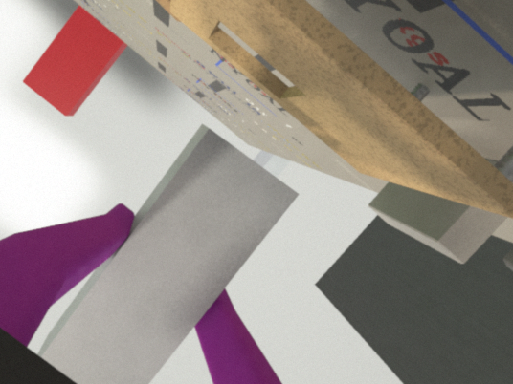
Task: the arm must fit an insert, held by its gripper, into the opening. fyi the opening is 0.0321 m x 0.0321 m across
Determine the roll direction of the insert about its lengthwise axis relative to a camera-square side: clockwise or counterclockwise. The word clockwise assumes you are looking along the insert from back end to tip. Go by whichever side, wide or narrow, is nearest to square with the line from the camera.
Clockwise
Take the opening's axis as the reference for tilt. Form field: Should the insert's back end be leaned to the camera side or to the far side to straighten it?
The back end should be leaned 2° to the camera side.
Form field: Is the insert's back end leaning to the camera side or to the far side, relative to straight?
The back end leans 2° to the far side.
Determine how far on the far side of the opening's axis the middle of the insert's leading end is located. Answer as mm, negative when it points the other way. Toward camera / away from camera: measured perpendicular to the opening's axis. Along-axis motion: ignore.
-2
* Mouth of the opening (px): (252, 64)
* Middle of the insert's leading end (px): (246, 155)
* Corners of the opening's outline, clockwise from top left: (218, 20), (306, 95), (279, 98), (208, 38)
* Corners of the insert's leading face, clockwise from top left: (202, 123), (209, 128), (299, 194), (275, 177)
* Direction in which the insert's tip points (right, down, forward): [0.58, -0.80, -0.16]
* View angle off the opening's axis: 79 deg
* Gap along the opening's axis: 23 mm
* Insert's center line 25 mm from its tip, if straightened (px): (195, 216)
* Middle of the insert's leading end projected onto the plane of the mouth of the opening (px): (295, 97)
